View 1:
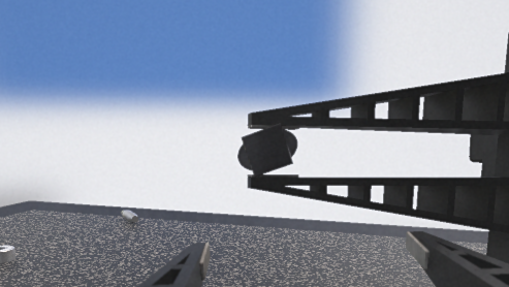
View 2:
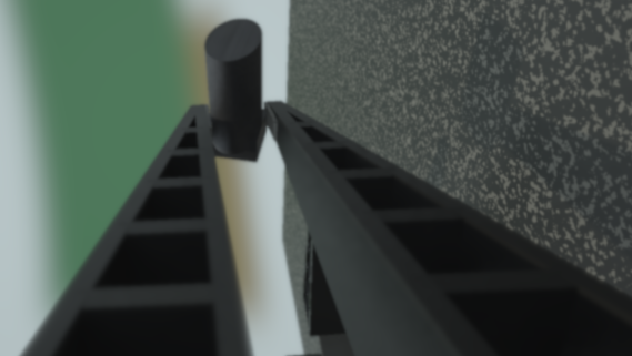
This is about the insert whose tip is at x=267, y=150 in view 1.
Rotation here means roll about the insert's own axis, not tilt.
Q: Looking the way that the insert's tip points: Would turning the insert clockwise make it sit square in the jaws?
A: No
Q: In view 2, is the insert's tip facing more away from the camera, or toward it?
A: Away
